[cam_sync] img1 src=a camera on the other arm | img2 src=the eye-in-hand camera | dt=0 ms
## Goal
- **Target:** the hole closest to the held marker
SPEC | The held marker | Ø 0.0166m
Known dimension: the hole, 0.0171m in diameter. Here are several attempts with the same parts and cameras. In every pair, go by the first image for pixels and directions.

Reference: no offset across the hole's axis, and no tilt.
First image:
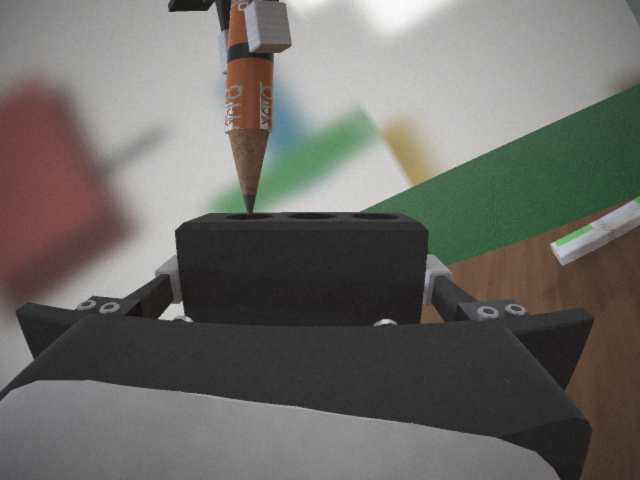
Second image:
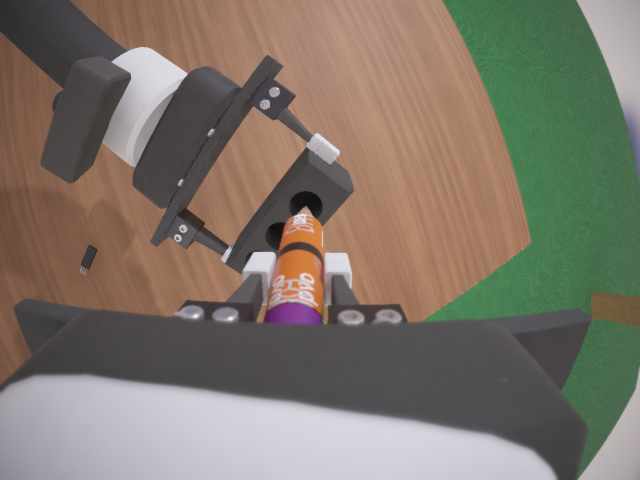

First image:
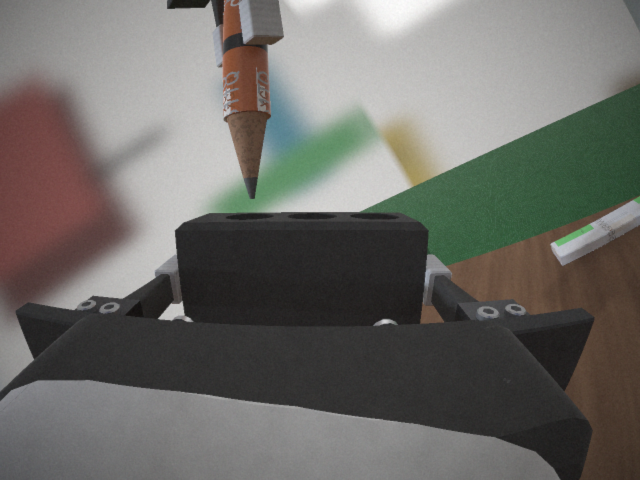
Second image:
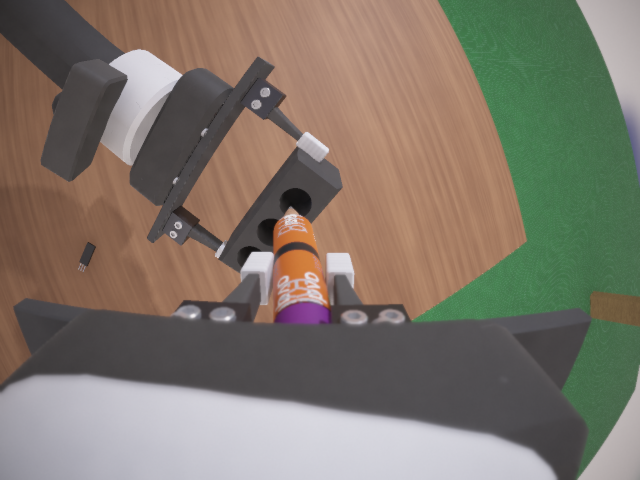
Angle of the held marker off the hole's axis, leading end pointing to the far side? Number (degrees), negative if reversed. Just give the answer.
-6

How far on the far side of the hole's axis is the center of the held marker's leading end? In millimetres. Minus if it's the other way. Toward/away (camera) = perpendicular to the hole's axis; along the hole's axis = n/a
-2

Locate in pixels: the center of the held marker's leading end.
[252, 198]

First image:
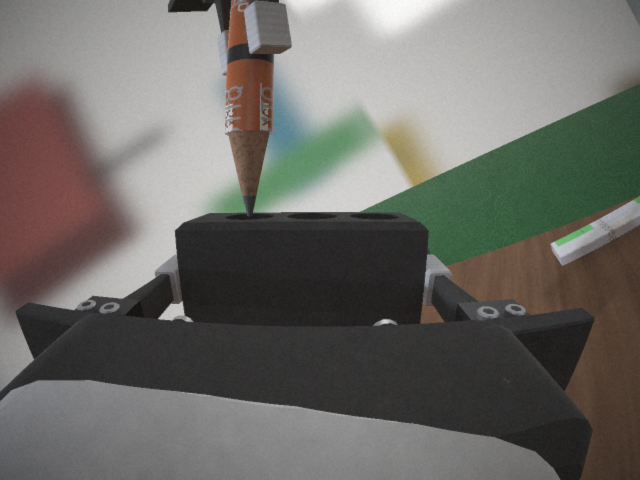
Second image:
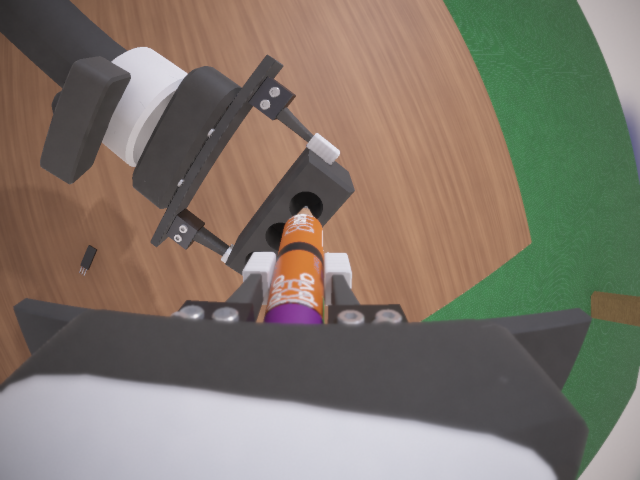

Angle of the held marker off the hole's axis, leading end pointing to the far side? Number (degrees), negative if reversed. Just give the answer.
0

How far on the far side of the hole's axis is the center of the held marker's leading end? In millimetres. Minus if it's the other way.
0

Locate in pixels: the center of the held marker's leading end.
[250, 216]
